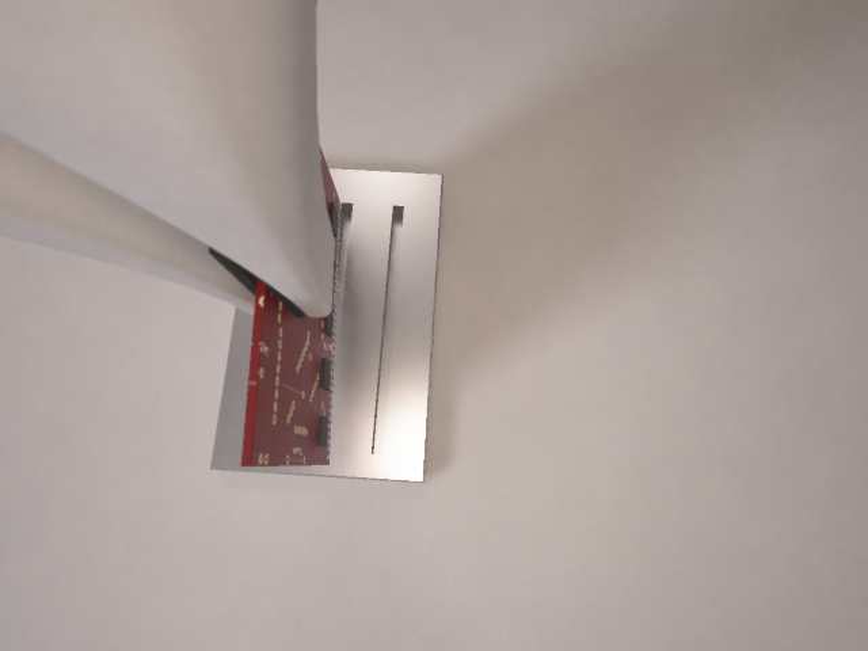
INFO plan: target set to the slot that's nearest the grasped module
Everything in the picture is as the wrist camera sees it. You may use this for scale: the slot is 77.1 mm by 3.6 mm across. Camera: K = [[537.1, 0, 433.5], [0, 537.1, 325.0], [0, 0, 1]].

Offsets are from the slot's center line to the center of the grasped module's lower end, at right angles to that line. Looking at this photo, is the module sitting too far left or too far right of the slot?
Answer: It's sitting too far right.
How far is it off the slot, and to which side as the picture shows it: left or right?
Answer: 1.5 mm to the right
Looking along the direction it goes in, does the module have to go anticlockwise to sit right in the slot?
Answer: No
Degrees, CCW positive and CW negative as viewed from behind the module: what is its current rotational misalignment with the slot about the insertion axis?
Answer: 4°
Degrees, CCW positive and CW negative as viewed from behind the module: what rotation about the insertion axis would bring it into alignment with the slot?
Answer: -4°
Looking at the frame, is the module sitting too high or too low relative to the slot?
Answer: Too low
